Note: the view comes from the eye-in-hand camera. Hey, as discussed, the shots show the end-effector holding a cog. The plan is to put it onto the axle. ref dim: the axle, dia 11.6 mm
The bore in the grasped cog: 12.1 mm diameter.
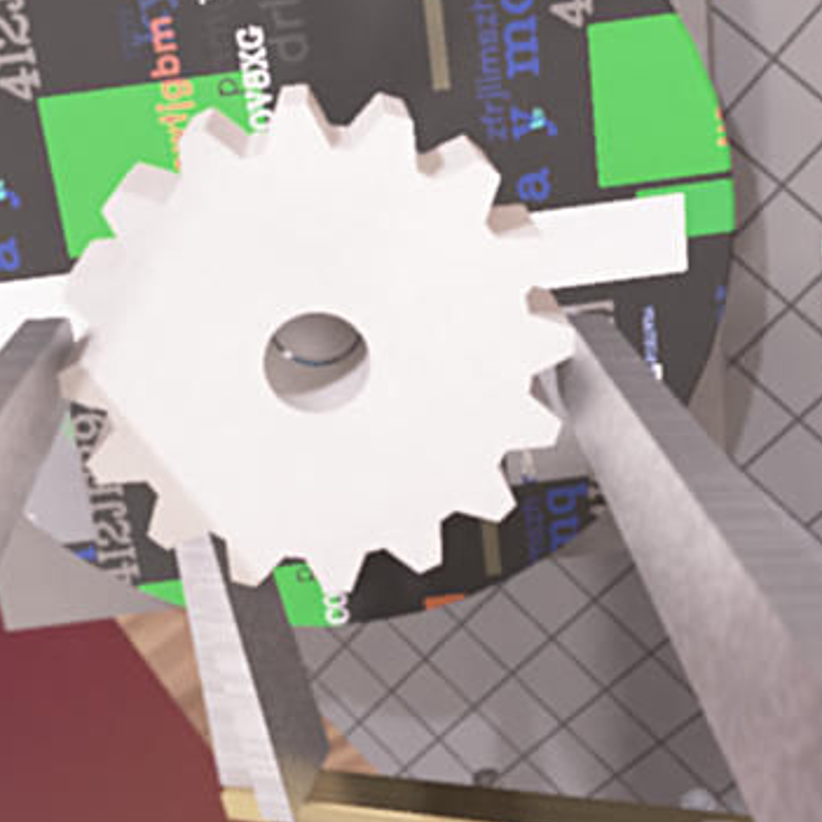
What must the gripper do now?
It's lined up and straight, so guide it straight on.
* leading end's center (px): (316, 319)
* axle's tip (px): (316, 319)
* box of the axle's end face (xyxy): [276, 280, 356, 357]
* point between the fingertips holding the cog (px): (316, 346)
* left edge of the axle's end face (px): (276, 319)
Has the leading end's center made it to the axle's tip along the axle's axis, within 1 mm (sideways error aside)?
yes
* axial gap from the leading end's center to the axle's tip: 0 mm
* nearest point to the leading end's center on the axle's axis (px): (316, 320)
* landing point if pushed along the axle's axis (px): (316, 318)
